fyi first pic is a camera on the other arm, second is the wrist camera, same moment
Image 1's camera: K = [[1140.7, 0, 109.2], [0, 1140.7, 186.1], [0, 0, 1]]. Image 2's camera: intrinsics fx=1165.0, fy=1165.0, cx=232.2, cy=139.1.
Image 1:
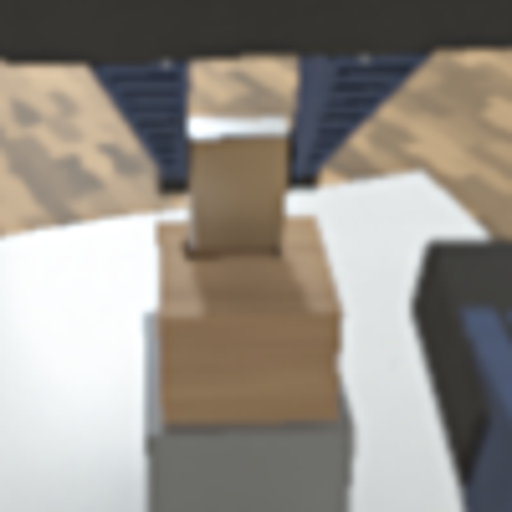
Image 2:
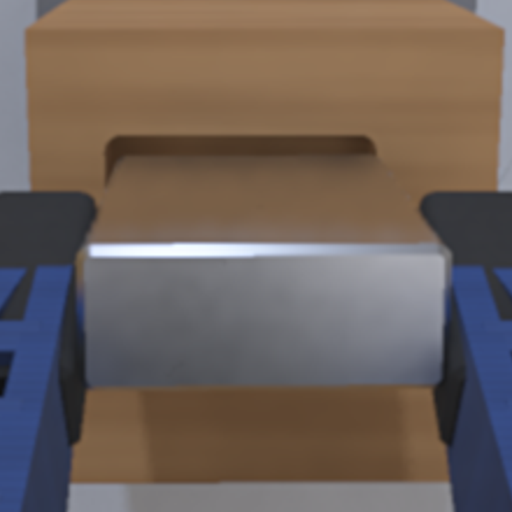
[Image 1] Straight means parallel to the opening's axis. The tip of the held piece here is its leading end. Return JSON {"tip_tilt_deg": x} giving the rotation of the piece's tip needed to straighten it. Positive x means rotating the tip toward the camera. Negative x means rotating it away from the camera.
{"tip_tilt_deg": -2}
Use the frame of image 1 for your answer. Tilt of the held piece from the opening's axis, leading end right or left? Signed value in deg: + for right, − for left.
-1
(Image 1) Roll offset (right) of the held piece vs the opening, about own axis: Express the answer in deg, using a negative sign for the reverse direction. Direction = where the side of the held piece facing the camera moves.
0
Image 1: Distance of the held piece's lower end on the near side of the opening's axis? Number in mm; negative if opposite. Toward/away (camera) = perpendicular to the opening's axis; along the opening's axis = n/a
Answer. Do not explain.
+0.5
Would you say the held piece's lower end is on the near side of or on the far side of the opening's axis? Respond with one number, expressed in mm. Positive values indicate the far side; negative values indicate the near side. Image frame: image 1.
-0.5
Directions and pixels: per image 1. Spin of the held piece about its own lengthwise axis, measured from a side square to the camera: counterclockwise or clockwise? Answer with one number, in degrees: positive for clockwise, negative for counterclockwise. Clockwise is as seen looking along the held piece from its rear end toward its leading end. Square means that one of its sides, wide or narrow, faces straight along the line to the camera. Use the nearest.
-6
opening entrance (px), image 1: (231, 248)
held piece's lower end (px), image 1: (235, 240)
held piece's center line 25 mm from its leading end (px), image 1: (238, 140)
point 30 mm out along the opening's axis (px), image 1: (233, 131)
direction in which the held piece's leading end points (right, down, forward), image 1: [0.03, 0.89, 0.46]
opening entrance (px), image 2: (240, 192)
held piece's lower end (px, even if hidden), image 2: (249, 207)
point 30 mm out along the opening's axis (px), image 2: (245, 321)
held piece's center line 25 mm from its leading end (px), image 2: (262, 302)
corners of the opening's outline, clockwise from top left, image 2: (103, 134), (377, 134), (374, 248), (106, 248)
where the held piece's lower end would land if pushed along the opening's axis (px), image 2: (248, 199)
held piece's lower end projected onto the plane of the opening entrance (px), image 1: (235, 249)
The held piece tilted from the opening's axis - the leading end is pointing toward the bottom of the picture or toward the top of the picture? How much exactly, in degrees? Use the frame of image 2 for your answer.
down, 2°
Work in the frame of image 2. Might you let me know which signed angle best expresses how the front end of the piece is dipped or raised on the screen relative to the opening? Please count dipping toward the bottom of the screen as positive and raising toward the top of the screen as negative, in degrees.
+2°
